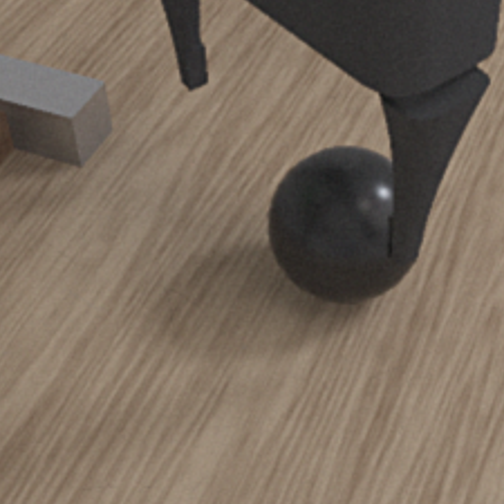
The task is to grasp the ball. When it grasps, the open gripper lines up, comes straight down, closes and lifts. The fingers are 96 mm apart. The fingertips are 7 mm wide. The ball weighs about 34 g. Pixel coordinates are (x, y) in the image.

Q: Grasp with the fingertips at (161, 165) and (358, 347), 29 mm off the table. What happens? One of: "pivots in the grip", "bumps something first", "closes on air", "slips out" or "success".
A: closes on air
